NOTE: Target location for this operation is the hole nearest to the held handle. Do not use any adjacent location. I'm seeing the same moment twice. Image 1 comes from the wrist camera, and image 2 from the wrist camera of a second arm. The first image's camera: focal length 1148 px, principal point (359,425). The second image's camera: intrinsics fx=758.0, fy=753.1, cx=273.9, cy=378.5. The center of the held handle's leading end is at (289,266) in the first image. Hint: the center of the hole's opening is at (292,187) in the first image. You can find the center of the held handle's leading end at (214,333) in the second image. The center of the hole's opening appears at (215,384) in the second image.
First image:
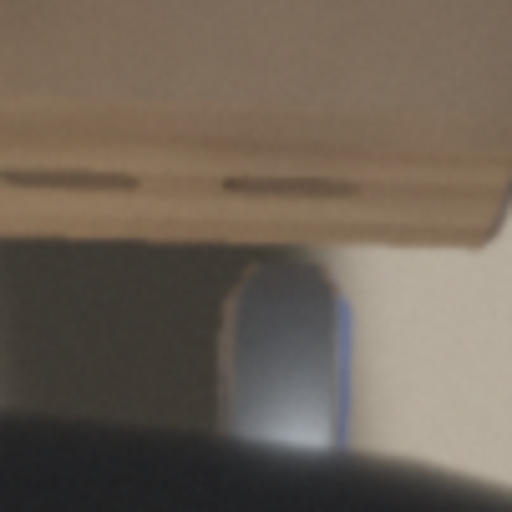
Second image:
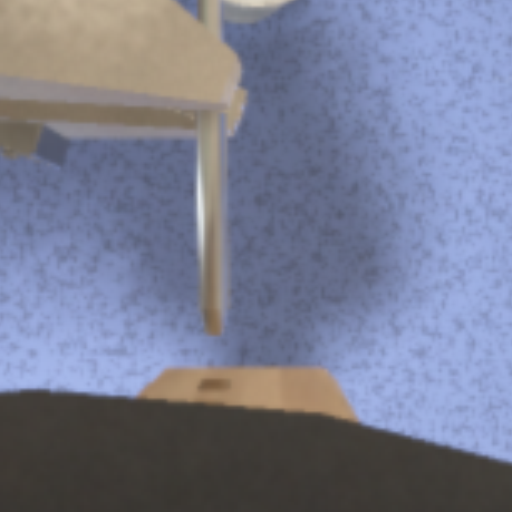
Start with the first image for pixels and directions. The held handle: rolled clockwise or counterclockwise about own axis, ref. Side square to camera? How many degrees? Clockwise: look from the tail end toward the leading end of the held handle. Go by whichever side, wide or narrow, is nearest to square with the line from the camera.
3 degrees counterclockwise

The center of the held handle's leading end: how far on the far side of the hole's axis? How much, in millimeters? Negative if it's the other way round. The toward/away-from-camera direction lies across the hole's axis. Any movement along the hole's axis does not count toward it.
0.0
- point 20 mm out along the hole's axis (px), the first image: (284,393)
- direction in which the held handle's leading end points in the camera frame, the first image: [0.03, -0.99, 0.15]
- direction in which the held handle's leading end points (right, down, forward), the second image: [0.00, 0.99, 0.14]
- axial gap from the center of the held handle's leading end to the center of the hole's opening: 7.9 mm
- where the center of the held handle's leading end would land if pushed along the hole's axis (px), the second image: (215,384)
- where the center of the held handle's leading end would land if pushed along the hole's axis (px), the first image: (292,187)
